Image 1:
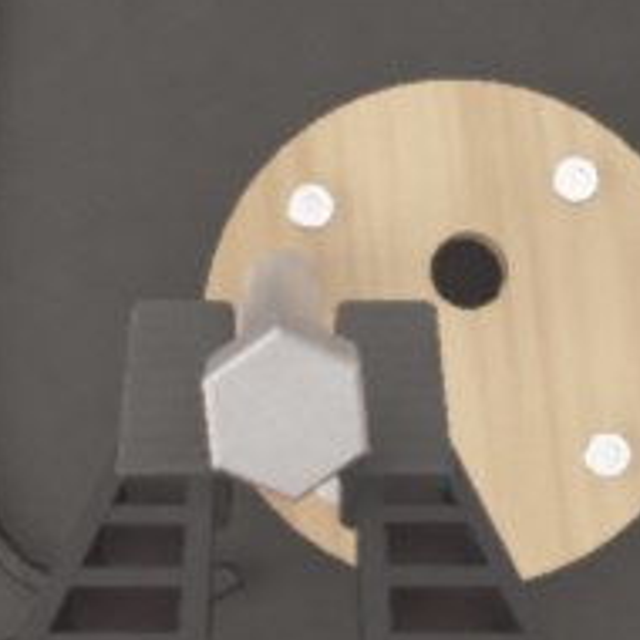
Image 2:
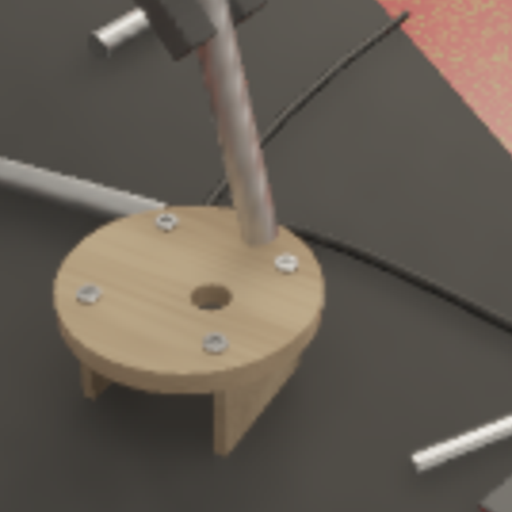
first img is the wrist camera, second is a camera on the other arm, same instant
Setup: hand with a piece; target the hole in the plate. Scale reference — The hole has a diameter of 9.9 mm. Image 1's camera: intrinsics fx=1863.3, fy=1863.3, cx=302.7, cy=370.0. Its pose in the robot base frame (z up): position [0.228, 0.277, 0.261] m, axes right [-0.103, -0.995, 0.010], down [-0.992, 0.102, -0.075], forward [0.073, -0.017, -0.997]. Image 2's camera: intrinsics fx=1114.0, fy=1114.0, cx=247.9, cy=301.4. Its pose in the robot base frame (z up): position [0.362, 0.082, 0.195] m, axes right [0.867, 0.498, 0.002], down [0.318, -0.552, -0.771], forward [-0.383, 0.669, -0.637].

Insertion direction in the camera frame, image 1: [-0.01, 0.07, 1.00]
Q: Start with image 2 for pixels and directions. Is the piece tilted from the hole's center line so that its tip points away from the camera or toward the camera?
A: Toward
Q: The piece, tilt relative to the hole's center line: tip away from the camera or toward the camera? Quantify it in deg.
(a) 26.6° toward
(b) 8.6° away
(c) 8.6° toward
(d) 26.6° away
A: c
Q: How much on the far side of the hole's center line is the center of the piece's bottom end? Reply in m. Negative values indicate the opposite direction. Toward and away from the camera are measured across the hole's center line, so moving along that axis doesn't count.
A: +0.0200
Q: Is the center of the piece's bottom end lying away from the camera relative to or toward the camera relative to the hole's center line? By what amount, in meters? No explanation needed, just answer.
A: Away, 0.0200 m
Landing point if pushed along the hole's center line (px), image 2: [260, 245]
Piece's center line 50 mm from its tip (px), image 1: [284, 357]
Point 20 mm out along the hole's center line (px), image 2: [209, 226]
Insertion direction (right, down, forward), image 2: [0.00, 0.77, 0.64]
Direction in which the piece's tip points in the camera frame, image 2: [0.21, 0.84, 0.50]
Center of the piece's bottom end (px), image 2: [260, 236]
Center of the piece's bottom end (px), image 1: [282, 286]
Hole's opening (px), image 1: [468, 270]
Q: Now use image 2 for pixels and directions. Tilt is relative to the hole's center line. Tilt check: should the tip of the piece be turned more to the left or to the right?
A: left
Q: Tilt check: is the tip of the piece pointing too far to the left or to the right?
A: right
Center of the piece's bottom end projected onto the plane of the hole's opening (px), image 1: [282, 288]
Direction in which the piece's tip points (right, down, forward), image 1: [-0.02, -0.18, 0.98]
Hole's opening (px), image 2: [211, 296]
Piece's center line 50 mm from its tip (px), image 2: [215, 40]
